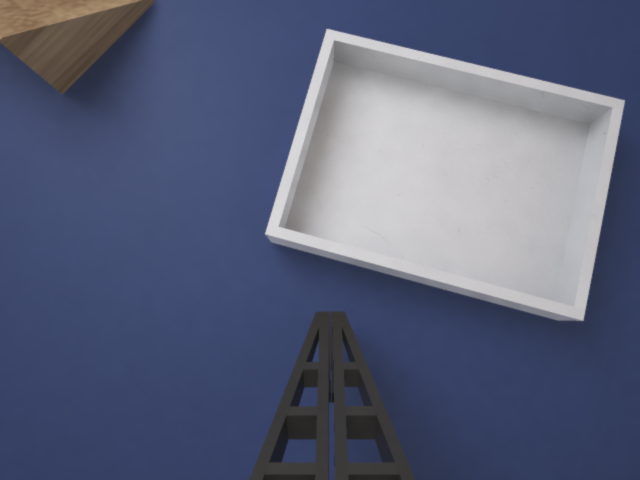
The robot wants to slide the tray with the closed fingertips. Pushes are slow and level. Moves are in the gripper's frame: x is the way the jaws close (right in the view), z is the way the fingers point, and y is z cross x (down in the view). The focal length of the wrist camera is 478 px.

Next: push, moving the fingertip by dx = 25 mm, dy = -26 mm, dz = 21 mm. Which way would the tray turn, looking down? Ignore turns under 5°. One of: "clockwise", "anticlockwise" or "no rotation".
no rotation

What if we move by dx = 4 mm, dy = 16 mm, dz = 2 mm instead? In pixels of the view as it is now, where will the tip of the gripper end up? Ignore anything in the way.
(341, 345)

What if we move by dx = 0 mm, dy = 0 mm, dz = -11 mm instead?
(330, 336)

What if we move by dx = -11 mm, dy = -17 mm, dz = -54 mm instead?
(288, 397)
